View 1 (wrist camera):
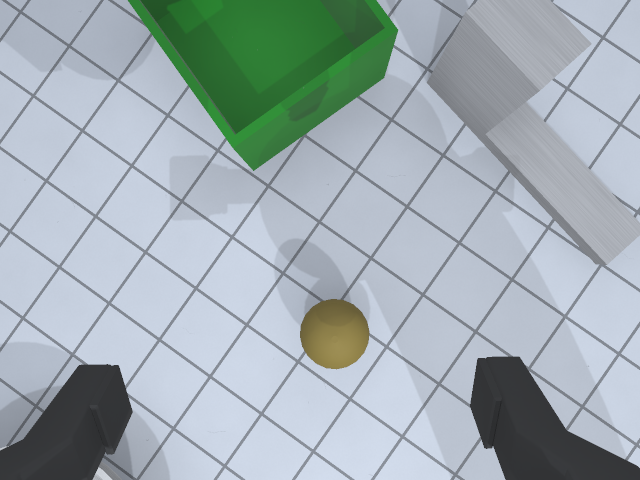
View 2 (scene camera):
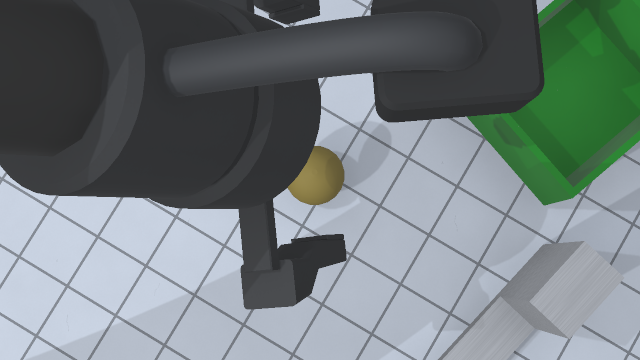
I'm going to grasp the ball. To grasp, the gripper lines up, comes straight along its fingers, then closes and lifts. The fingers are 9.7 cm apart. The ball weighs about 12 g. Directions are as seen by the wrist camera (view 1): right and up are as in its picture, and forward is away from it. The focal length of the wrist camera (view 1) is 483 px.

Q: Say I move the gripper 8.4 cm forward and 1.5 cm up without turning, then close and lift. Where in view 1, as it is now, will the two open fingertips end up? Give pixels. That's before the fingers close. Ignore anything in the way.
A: (201, 298) and (414, 293)

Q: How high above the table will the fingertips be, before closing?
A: 3.2 cm

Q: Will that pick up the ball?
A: No.

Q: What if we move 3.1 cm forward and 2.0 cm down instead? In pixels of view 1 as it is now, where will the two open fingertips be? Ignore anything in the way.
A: (162, 419) and (444, 414)

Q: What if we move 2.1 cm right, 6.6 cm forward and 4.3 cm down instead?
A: (240, 442) and (473, 438)

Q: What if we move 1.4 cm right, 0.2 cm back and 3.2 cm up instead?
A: (174, 276) and (527, 268)
